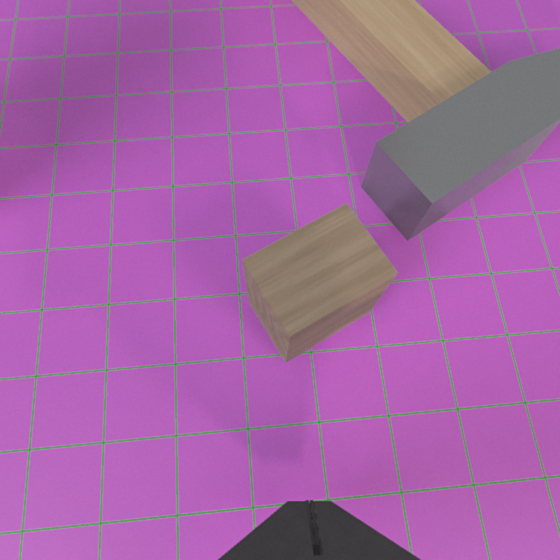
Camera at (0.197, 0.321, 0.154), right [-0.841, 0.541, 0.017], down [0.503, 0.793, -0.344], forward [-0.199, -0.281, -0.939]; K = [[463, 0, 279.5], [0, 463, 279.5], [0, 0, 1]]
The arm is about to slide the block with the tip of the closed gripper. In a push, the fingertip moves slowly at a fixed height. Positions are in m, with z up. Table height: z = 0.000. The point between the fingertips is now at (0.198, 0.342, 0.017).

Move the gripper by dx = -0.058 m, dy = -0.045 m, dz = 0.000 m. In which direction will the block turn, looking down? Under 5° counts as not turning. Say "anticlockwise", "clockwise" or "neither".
anticlockwise
